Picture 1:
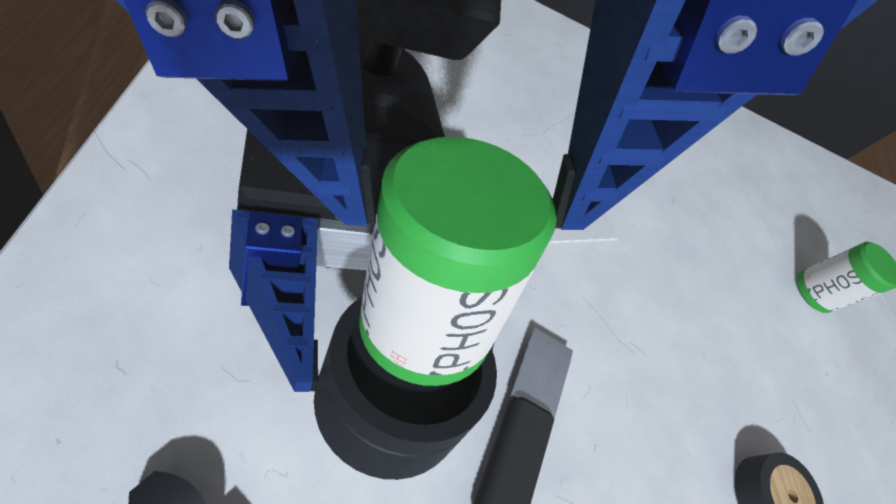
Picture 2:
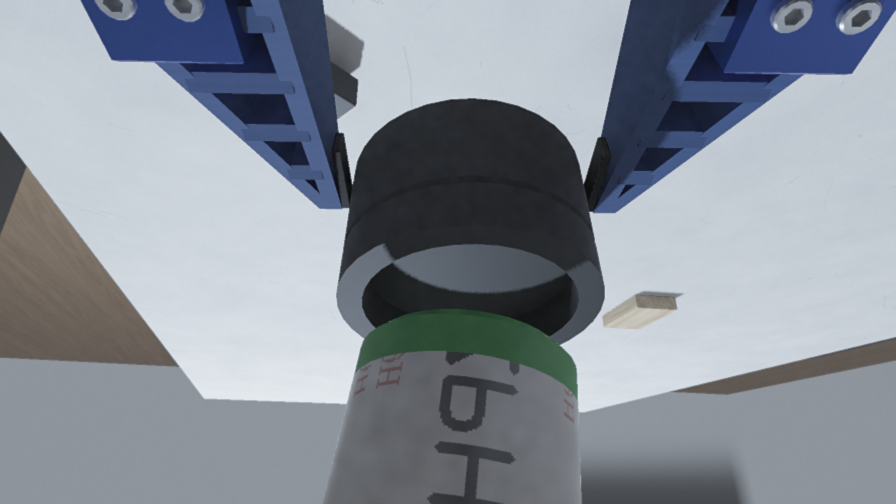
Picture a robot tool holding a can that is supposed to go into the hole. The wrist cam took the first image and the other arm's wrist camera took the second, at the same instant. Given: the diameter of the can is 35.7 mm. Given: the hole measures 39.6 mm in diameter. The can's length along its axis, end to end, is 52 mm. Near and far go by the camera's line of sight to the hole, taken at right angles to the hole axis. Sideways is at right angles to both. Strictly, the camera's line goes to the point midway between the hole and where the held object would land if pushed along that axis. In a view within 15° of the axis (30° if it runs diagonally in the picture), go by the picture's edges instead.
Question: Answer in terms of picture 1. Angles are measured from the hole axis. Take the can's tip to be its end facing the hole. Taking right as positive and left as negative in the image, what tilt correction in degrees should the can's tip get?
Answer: -6°
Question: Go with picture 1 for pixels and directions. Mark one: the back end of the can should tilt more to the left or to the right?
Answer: right
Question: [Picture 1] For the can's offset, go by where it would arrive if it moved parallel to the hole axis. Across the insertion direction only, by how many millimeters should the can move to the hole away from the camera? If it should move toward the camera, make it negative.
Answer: -1.9 mm
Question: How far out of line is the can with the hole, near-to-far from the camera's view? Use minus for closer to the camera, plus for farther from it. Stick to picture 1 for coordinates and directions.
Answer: +1.9 mm
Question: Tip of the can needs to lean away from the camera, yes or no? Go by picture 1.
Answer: No
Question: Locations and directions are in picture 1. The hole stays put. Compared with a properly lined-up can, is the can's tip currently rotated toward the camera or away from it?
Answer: The tip is rotated 3° away from the camera.
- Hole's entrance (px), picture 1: [417, 356]
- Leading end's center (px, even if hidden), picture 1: [425, 327]
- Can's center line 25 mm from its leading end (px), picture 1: [445, 270]
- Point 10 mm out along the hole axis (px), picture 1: [427, 338]
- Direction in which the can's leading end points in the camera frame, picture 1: [-0.22, 0.64, 0.74]
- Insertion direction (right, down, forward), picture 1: [-0.33, 0.63, 0.71]
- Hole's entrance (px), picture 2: [469, 308]
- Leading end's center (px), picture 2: [467, 357]
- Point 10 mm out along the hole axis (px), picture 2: [470, 359]
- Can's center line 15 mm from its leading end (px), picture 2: [458, 449]
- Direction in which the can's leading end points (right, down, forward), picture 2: [0.12, -0.80, 0.59]
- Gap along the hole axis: 11.0 mm
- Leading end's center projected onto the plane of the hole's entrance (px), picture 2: [466, 301]
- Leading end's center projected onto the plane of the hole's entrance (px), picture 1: [413, 347]
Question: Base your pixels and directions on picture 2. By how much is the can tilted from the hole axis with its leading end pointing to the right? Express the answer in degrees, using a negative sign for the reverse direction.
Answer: 7
